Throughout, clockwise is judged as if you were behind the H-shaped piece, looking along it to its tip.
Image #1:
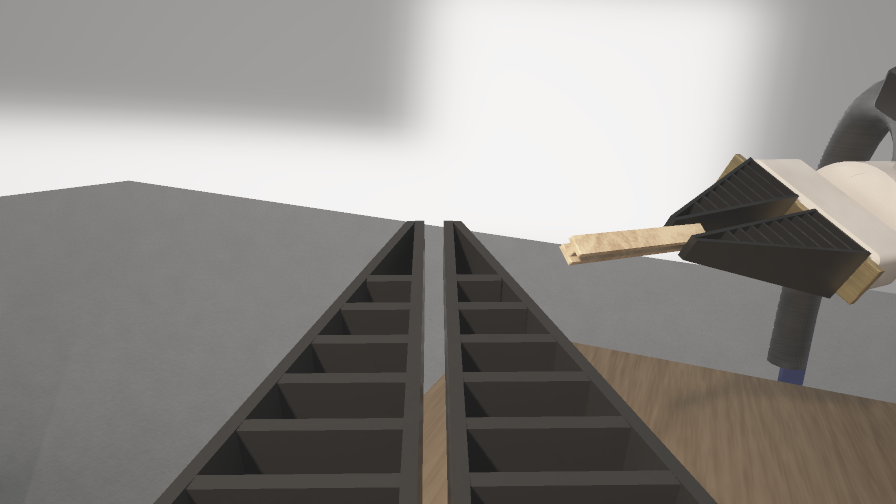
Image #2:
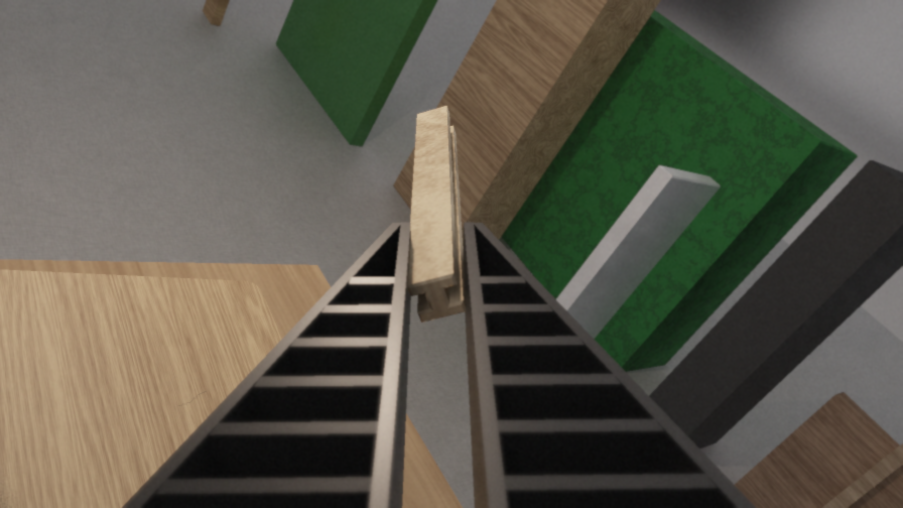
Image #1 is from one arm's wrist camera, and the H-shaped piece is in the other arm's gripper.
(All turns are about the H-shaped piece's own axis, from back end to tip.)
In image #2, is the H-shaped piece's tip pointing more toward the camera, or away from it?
away

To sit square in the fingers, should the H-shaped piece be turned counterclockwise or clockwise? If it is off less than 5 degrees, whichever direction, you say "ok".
clockwise
